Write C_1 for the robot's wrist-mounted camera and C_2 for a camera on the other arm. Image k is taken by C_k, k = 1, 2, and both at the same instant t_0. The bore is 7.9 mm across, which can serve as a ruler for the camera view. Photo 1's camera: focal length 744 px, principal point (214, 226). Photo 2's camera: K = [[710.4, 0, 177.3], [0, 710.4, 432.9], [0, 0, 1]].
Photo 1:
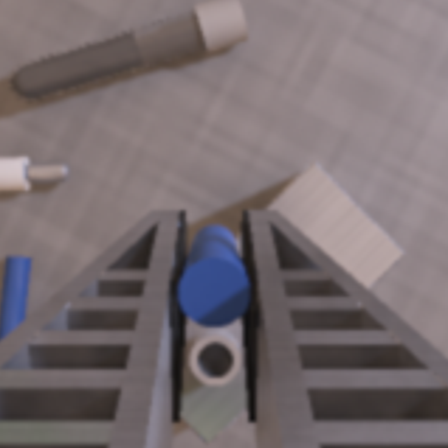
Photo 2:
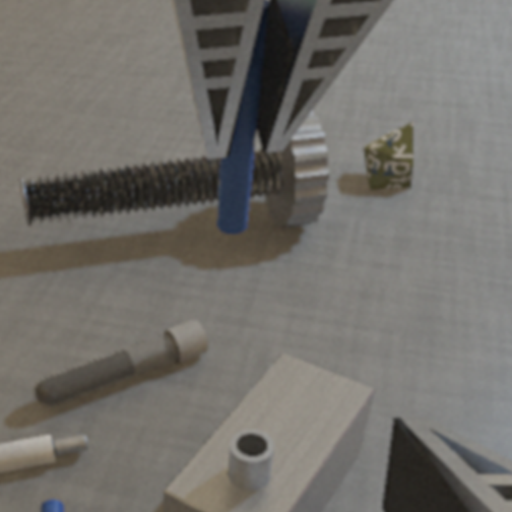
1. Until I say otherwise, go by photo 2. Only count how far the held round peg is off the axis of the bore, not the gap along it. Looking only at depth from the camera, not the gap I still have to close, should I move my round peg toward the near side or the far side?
Toward the near side.
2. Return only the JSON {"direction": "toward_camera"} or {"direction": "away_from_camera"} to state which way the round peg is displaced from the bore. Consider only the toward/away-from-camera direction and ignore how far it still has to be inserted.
{"direction": "away_from_camera"}
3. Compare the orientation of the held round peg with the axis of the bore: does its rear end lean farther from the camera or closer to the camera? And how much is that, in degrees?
closer, 5°
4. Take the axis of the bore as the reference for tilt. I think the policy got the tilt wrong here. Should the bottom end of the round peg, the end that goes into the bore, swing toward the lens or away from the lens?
toward
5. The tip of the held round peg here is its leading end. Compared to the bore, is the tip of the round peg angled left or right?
Left.
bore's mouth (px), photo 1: (215, 360)
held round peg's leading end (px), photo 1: (213, 246)
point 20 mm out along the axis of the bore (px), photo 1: (215, 377)
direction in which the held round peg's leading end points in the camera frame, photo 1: [0.00, -0.07, 1.00]
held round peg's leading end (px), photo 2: (231, 225)
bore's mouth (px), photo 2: (251, 444)
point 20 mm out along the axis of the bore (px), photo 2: (257, 385)
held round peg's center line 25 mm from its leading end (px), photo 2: (240, 116)
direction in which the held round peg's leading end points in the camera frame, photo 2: [-0.01, 0.62, 0.78]
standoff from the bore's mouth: 0.0459 m
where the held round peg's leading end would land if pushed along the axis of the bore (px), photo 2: (224, 377)
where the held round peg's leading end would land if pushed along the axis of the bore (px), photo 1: (214, 244)
